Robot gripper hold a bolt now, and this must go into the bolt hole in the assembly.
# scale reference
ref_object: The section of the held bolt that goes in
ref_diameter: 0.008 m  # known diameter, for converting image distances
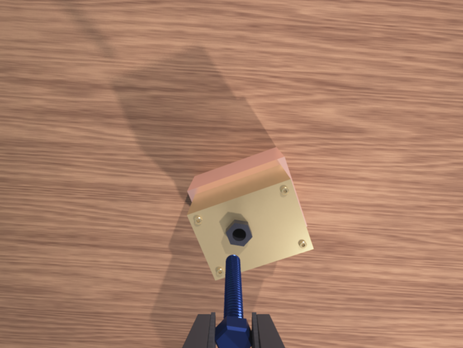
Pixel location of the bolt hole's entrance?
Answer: [239, 234]
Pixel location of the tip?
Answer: [233, 260]
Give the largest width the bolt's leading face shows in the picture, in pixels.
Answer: 14 px
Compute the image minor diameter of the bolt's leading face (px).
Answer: 13 px
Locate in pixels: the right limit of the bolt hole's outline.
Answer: [246, 234]
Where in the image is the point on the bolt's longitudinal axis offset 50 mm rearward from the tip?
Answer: [233, 334]
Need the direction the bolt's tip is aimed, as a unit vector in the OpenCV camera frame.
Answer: [-0.01, -0.26, 0.97]
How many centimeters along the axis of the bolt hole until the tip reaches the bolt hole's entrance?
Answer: 2.4 cm
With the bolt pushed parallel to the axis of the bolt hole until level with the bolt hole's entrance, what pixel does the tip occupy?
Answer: [233, 239]
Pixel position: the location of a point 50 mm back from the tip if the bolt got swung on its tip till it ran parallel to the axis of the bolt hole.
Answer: [232, 334]
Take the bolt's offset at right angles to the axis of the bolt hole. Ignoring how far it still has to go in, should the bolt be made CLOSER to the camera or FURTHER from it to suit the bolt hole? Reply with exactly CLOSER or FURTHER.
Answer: CLOSER
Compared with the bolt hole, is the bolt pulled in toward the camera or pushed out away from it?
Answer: Pushed out
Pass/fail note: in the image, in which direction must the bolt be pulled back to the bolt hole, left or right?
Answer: Right
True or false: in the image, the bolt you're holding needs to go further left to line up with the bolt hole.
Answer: False
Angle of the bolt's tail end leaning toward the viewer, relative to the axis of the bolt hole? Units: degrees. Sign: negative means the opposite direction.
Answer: 0
